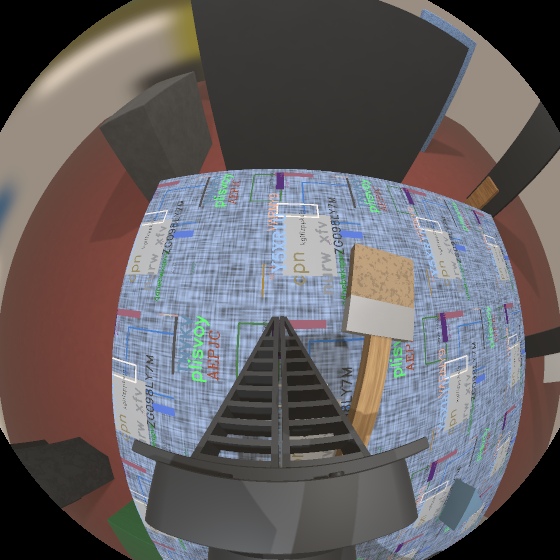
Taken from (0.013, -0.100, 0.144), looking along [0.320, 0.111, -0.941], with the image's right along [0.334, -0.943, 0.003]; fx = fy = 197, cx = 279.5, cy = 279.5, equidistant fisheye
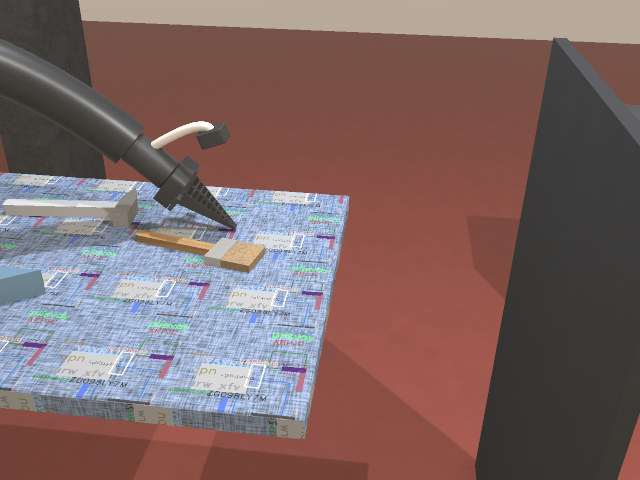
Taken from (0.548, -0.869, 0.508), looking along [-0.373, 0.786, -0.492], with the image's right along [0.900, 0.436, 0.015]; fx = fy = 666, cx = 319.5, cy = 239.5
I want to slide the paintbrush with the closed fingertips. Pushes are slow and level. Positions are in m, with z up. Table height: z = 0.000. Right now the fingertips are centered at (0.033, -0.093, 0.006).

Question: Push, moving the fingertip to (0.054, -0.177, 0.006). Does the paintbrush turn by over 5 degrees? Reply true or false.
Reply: true

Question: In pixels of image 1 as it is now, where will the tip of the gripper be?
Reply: (390, 324)

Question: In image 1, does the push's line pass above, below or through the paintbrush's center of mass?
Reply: Above it
